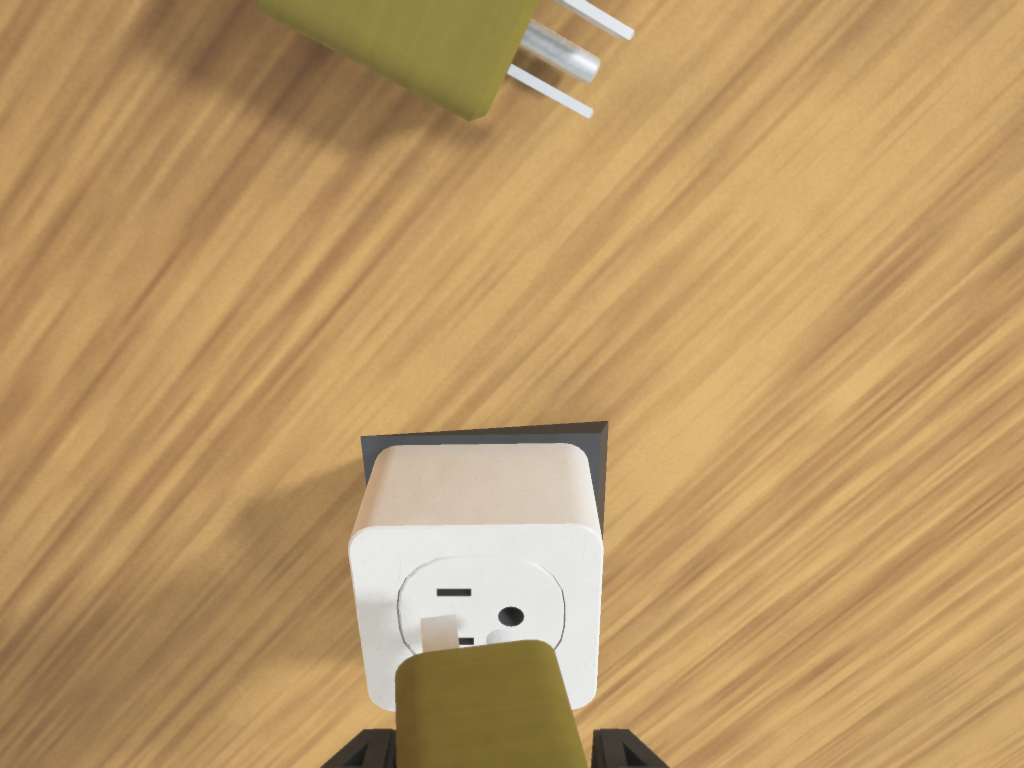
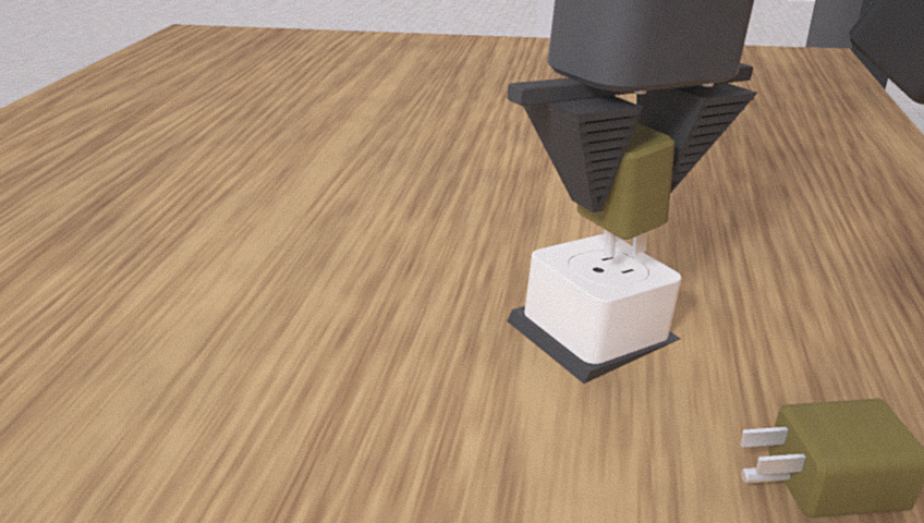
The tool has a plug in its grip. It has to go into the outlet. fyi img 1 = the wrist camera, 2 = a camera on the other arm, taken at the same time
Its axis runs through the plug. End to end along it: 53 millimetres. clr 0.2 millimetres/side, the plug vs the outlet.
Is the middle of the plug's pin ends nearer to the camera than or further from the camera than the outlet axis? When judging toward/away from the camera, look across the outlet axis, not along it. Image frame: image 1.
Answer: Nearer

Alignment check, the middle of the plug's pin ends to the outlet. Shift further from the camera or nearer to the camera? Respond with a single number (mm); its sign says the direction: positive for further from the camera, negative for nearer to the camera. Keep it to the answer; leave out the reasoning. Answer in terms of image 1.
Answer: 2.2

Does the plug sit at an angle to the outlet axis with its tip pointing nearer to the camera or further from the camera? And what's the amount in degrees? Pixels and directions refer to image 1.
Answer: Further, 1°

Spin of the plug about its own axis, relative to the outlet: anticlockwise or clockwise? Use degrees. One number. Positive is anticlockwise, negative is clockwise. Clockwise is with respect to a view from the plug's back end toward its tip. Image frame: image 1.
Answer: -1

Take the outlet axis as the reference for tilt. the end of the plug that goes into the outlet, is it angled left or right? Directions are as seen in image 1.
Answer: left

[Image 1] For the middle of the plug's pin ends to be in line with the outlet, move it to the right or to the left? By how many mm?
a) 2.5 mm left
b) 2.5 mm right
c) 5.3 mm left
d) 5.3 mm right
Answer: b

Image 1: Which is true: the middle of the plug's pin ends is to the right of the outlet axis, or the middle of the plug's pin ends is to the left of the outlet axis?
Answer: Left
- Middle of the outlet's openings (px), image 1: (481, 617)
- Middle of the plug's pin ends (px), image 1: (466, 640)
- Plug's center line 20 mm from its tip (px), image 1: (480, 733)
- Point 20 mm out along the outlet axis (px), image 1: (477, 700)
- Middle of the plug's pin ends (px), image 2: (619, 250)
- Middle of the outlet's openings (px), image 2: (608, 267)
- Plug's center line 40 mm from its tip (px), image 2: (624, 164)
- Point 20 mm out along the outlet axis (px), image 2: (616, 224)
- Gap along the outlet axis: 8.6 mm
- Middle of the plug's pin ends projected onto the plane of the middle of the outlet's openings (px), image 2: (616, 268)
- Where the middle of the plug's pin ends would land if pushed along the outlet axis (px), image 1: (469, 607)
